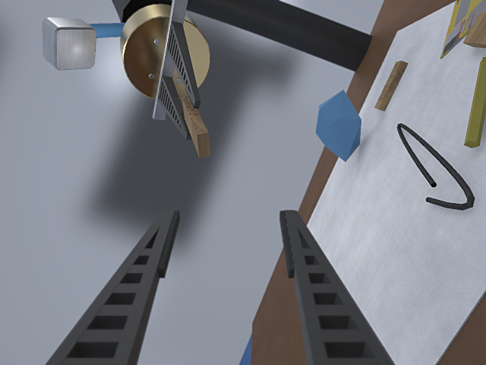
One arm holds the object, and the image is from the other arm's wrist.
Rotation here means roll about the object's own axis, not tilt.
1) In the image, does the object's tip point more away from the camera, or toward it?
Toward
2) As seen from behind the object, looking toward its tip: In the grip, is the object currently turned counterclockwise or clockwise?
Clockwise
